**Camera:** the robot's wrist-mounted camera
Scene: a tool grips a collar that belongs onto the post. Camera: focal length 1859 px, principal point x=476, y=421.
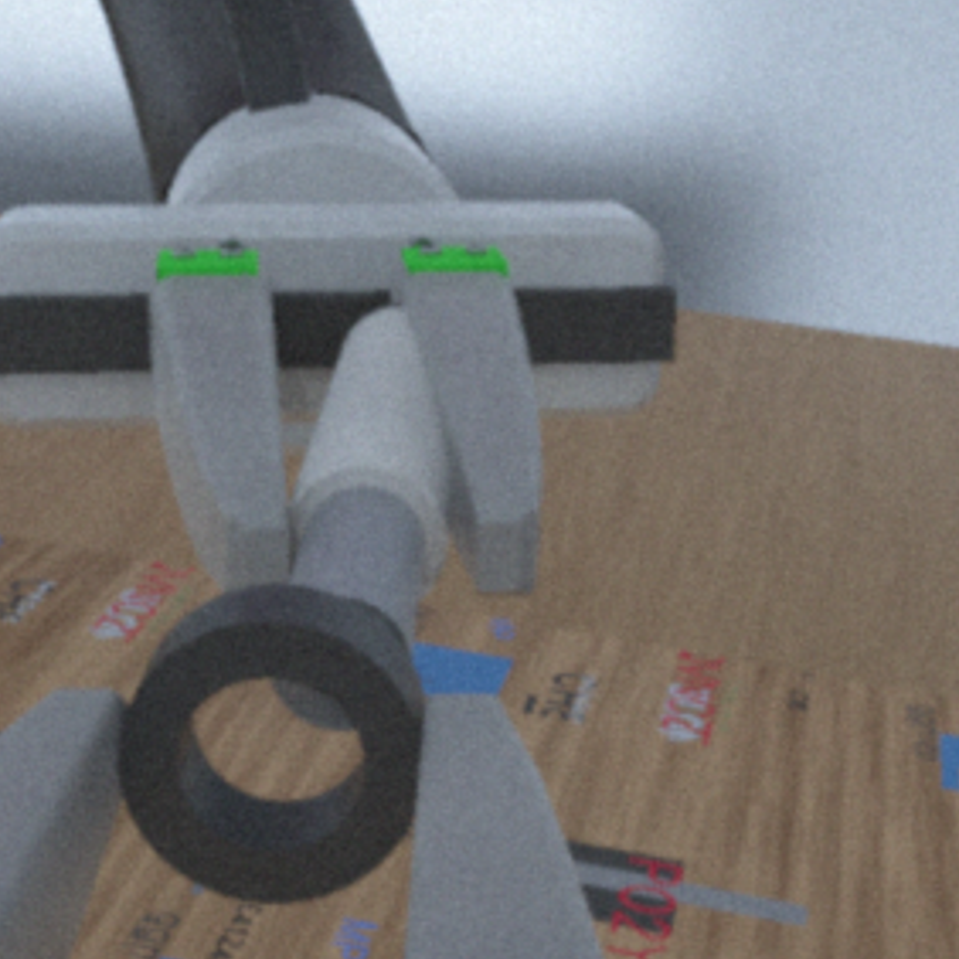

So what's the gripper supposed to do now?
Move the collar 0.42 cm right and 0.61 cm closer to the camera. Then push it straight on.
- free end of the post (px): x=339, y=664
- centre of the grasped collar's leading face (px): x=282, y=719
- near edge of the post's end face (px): x=355, y=598
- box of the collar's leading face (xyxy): [138, 583, 426, 850]
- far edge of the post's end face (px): x=324, y=729
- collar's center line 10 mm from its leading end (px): x=271, y=763
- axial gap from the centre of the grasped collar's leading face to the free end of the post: 0.22 cm
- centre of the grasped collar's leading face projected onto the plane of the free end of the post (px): x=285, y=710
